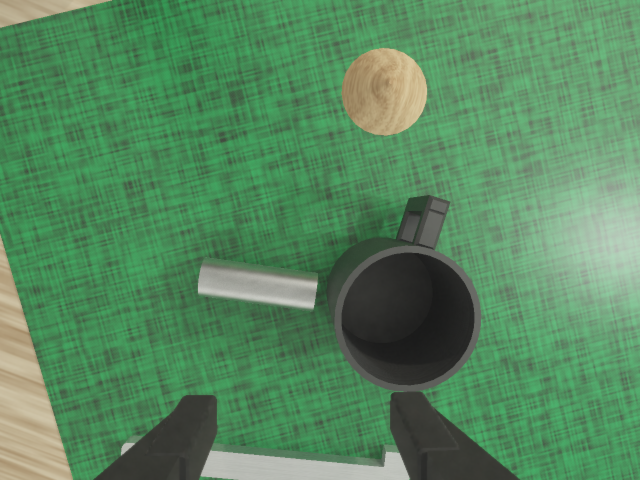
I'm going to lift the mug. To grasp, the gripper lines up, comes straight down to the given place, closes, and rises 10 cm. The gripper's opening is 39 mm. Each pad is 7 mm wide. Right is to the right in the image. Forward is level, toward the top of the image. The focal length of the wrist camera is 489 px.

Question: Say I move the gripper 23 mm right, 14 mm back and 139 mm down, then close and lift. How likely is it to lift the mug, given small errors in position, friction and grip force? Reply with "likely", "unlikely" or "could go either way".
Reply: could go either way

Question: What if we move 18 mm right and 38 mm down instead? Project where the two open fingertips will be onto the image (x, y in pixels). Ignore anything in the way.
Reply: [297, 363] and [425, 361]

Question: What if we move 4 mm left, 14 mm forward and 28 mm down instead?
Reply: [219, 327] and [358, 325]

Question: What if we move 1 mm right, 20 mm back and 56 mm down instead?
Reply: [248, 404] and [362, 402]

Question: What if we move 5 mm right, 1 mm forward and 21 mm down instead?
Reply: [251, 377] and [396, 375]

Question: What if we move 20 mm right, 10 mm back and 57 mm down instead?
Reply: [306, 375] and [418, 373]

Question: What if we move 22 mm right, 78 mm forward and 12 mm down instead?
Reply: [315, 77] and [475, 78]

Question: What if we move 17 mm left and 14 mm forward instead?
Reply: [139, 353] and [314, 351]
